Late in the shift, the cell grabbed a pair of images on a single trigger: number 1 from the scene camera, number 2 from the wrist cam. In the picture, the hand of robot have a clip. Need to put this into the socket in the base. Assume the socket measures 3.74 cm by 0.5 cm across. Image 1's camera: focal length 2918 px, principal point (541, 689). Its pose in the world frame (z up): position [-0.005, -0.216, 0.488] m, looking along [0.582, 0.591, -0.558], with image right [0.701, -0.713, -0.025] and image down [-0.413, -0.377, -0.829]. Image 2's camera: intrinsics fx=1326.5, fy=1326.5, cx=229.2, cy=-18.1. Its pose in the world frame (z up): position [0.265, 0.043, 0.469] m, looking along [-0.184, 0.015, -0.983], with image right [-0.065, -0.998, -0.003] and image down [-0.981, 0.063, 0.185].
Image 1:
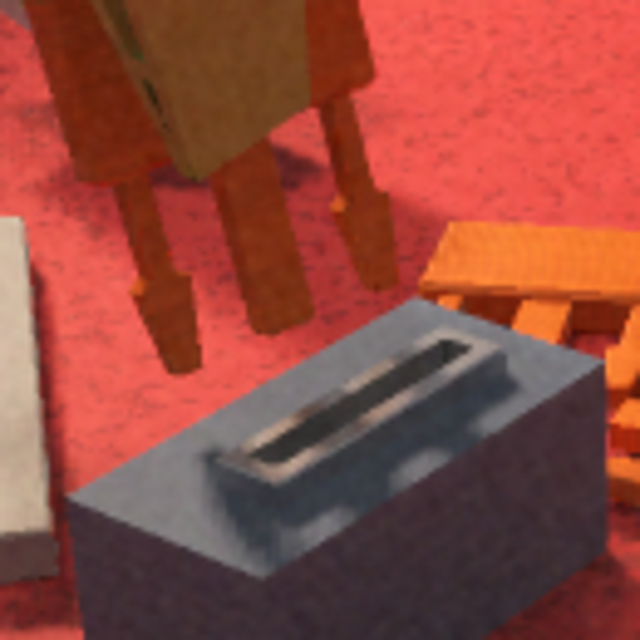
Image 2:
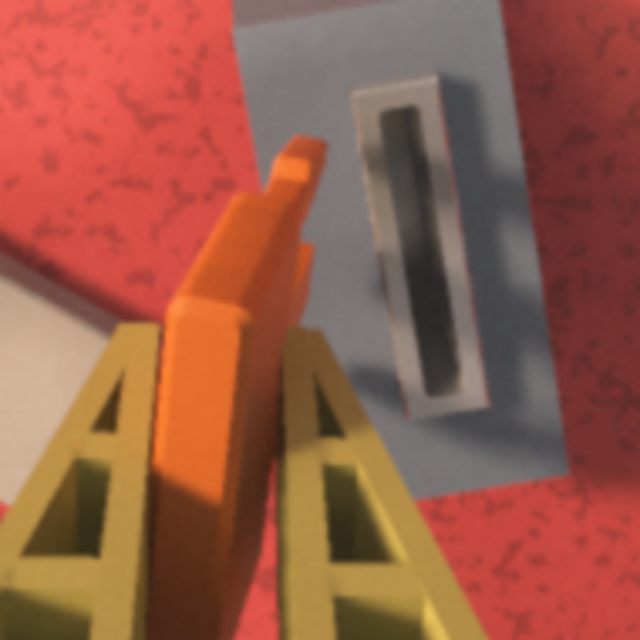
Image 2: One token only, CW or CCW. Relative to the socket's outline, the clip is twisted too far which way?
CW
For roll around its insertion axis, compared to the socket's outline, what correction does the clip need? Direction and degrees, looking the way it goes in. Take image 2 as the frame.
Counterclockwise 16.5°
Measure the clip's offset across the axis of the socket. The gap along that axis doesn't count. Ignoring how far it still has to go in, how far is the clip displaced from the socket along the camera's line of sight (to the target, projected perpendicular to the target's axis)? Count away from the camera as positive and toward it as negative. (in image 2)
-4 mm
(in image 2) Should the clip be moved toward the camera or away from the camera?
away from the camera
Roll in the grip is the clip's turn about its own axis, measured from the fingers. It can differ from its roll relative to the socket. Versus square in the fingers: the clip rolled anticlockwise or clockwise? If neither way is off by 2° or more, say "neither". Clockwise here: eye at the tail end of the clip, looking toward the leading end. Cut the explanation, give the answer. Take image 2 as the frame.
Clockwise
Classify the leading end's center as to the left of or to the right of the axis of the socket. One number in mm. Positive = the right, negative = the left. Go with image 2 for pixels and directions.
-15
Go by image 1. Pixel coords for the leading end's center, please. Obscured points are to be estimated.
(284, 327)
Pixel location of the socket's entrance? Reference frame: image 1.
(363, 400)
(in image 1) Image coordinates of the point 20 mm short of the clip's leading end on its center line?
(243, 174)
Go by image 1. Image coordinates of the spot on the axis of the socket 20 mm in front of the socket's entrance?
(353, 250)
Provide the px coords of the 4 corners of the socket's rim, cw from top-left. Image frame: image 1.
(245, 455), (444, 337), (475, 347), (276, 467)
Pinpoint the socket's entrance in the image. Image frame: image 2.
(422, 254)
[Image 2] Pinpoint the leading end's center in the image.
(295, 267)
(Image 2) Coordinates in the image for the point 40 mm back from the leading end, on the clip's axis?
(212, 465)
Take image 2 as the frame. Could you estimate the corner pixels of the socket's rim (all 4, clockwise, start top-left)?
(376, 111), (419, 103), (466, 392), (425, 399)
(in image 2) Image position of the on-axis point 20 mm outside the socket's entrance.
(448, 328)
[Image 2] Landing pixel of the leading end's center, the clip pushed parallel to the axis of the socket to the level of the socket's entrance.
(293, 253)
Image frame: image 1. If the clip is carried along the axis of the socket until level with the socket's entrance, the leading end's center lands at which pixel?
(287, 357)
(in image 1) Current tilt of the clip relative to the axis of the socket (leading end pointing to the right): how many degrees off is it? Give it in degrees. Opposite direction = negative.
10.3
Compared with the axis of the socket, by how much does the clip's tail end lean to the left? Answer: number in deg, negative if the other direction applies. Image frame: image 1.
10.3
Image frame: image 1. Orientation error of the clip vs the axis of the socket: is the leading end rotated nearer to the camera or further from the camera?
Nearer
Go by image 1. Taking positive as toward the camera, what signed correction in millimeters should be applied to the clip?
+13 mm
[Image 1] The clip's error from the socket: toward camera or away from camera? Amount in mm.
Away from camera, 13 mm.
